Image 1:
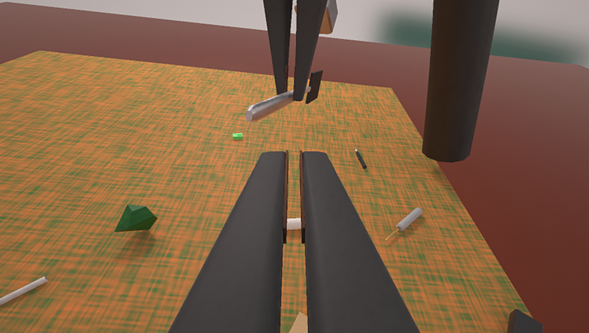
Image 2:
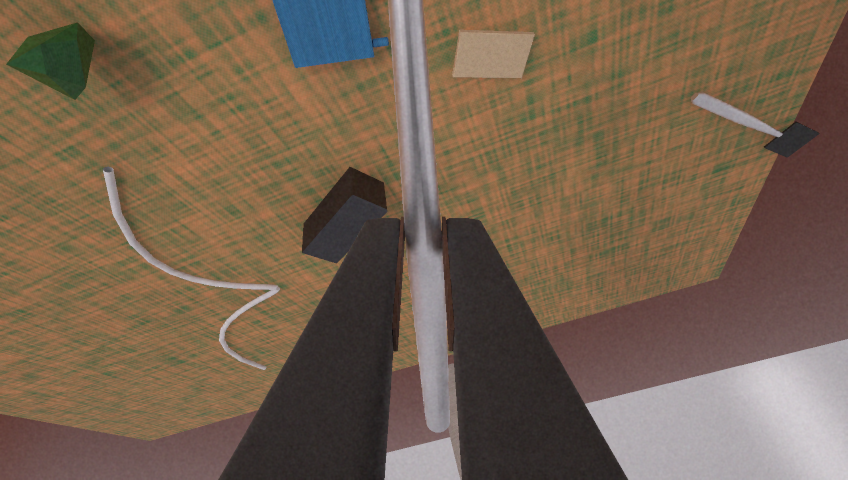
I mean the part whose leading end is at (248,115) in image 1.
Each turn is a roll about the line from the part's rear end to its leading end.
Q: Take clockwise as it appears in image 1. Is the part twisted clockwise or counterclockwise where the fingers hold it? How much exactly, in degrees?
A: 8° clockwise

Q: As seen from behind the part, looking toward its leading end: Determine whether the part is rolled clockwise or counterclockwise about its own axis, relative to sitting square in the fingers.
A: counterclockwise

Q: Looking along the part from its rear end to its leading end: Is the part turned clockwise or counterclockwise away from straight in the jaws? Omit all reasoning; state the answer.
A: counterclockwise

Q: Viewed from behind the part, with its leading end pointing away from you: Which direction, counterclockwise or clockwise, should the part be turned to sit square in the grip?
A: clockwise
